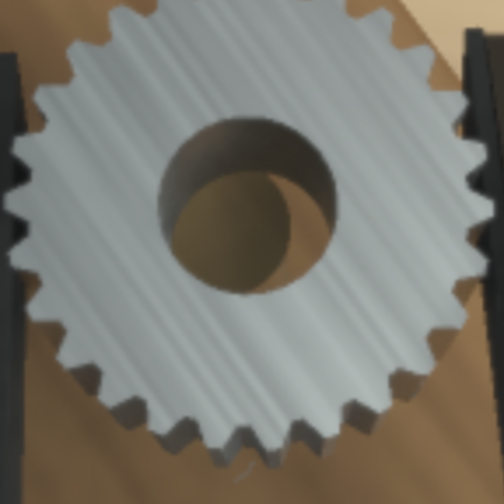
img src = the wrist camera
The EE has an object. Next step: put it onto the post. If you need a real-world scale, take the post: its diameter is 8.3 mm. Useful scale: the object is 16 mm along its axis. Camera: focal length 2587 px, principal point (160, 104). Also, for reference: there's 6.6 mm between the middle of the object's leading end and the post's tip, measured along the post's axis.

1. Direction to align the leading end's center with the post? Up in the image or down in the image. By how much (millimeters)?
up, 2 mm

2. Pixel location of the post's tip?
(219, 227)

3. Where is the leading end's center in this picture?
(251, 250)

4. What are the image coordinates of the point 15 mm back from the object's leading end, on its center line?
(248, 208)

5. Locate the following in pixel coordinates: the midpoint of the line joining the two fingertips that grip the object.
(241, 82)

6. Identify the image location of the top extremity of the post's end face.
(219, 157)

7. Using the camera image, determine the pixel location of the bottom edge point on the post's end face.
(220, 297)

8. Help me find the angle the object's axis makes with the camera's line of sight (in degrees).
8°

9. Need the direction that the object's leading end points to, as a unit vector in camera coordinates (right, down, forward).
[0.04, 0.19, 0.98]

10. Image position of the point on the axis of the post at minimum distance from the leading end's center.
(217, 209)

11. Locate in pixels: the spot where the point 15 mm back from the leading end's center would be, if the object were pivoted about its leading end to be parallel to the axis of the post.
(248, 208)

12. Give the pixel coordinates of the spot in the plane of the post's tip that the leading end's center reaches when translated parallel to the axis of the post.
(252, 266)

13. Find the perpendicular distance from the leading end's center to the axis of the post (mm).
3 mm
